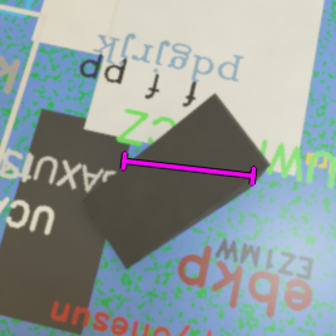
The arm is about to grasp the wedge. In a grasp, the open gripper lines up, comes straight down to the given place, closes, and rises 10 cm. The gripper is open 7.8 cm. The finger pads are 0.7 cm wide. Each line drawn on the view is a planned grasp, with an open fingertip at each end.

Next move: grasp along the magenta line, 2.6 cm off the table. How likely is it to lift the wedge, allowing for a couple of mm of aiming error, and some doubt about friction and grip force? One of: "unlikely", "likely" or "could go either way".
unlikely
